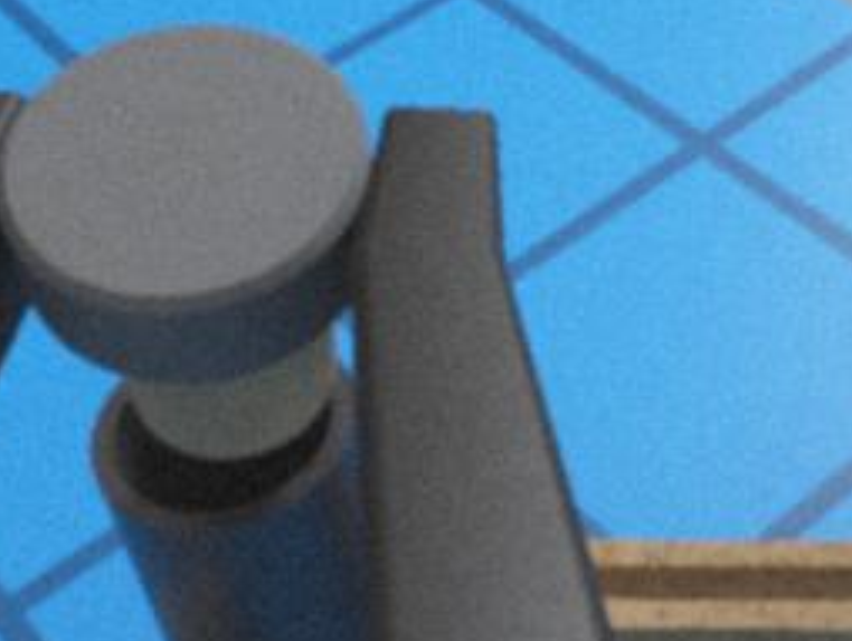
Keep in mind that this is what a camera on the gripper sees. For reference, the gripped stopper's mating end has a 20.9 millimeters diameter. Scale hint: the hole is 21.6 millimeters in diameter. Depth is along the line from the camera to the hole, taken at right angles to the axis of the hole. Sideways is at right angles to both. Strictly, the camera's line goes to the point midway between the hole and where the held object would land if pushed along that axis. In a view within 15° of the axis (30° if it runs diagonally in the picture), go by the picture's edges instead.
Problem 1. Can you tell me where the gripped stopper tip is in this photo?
[234, 368]
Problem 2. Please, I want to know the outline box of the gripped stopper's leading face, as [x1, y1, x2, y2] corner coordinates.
[131, 284, 337, 458]
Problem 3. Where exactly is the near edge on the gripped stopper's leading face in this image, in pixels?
[262, 451]
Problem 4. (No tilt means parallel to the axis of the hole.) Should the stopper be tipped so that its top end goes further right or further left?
left
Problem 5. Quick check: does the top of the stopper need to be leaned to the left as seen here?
Yes.
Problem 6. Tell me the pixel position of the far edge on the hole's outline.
[199, 347]
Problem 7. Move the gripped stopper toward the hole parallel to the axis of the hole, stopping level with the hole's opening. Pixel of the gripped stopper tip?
[259, 444]
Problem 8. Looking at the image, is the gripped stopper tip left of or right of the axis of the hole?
right
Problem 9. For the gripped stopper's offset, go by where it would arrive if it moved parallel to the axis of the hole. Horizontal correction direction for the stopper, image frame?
left
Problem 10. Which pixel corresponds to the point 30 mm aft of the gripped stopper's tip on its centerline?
[187, 169]
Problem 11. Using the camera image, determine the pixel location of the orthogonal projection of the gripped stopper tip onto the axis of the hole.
[197, 346]
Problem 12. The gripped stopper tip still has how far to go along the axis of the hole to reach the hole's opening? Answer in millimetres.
11 mm
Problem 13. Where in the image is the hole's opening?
[223, 422]
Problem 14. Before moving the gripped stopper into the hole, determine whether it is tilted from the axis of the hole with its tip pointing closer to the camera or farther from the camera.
farther
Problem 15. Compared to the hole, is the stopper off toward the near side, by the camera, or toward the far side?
Toward the near side, 4 mm.
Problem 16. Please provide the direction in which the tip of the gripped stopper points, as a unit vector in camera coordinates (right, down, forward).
[-0.05, 0.63, 0.77]
